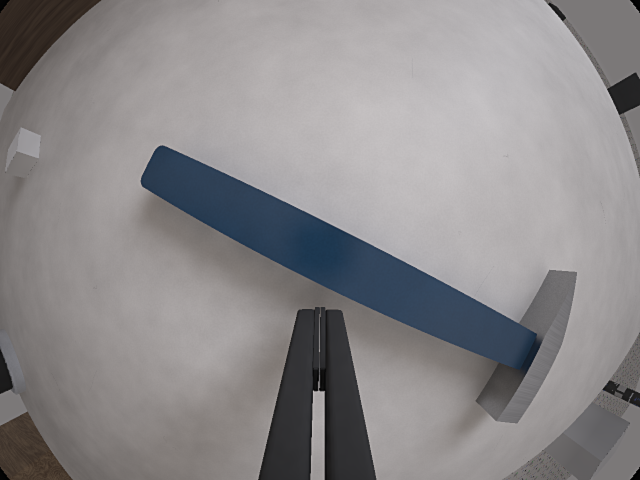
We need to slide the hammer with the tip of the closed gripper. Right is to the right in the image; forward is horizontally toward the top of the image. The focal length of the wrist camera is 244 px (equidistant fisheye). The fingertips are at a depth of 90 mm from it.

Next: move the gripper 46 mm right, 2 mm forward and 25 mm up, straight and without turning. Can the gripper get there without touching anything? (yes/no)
yes

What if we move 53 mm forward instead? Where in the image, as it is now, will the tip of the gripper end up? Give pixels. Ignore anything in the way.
(319, 180)

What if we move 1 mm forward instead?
(319, 318)
